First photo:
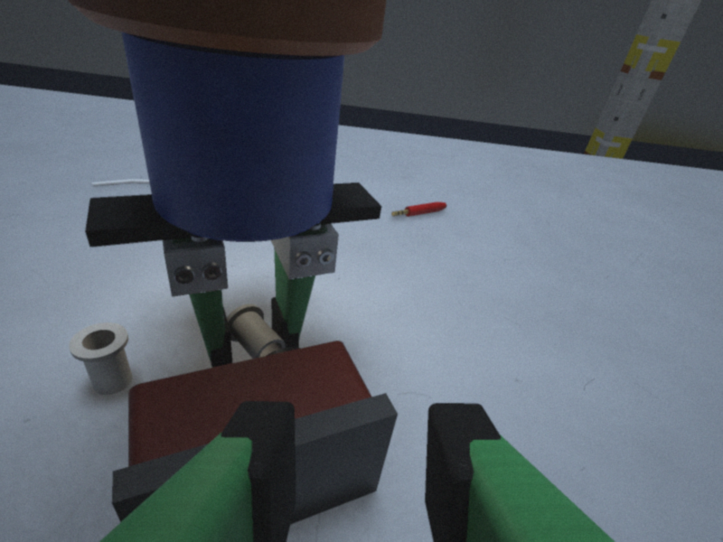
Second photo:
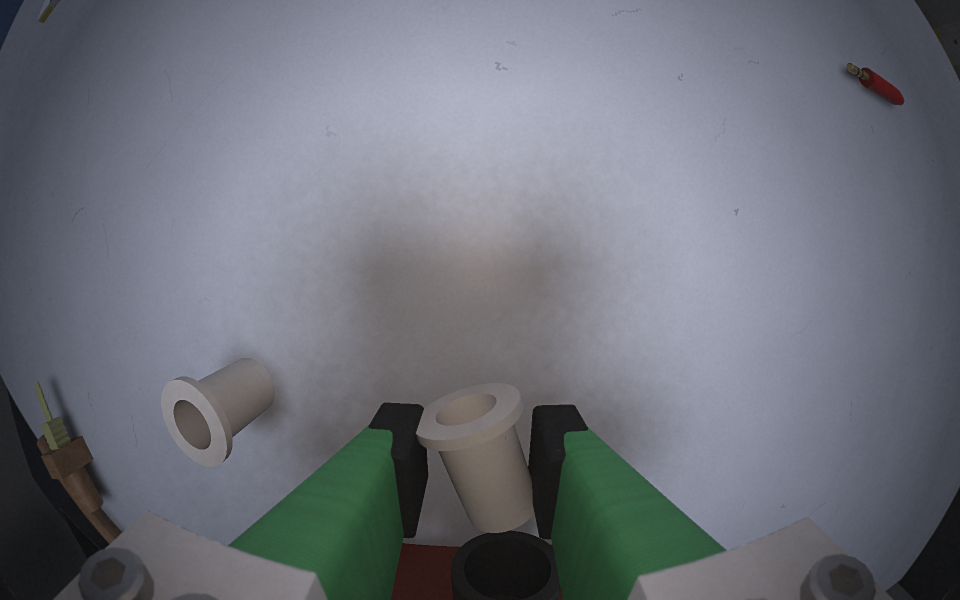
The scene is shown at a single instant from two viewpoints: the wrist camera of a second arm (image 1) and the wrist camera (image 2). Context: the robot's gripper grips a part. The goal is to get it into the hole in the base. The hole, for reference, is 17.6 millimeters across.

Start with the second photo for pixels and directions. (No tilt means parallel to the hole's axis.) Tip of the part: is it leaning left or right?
Right.
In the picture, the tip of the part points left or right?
right
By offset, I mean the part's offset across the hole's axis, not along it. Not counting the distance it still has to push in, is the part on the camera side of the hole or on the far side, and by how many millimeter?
On the far side, 4.4 mm.
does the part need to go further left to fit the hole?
no
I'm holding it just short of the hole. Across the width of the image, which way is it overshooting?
To the left.
